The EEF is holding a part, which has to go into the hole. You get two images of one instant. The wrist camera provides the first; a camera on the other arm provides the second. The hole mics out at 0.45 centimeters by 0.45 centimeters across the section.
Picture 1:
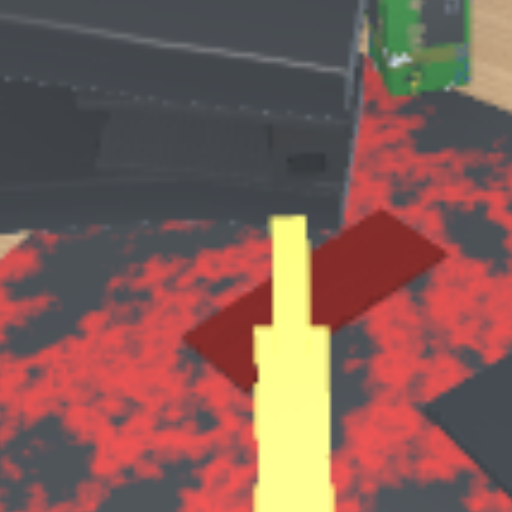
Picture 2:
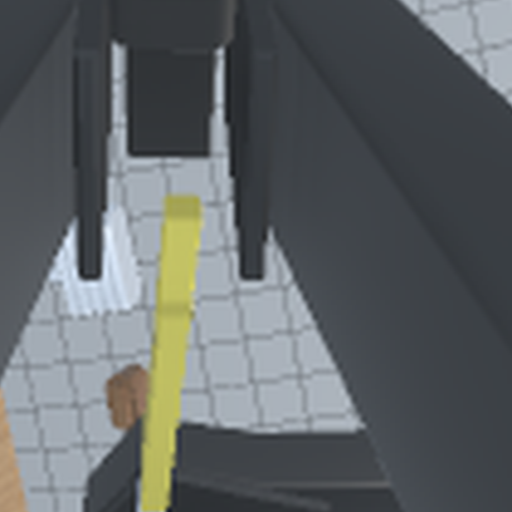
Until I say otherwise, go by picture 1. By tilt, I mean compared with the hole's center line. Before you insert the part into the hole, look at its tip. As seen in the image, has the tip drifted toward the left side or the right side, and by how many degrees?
The right side, 4 degrees
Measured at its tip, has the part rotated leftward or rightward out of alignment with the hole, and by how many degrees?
Rightward, 4°
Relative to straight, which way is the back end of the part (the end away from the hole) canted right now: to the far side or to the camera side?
Far side
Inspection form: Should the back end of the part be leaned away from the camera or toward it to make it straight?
The back end should be leaned 2° toward the camera.
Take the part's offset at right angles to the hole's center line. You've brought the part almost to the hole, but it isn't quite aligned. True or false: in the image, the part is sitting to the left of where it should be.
True
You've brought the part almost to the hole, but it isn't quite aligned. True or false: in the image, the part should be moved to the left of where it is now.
False
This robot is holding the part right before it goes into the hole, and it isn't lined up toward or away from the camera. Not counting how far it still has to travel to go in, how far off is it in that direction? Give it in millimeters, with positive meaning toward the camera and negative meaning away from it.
+1.9 mm
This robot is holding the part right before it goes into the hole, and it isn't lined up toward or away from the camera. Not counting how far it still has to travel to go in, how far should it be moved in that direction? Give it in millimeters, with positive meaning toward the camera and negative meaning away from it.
-1.9 mm
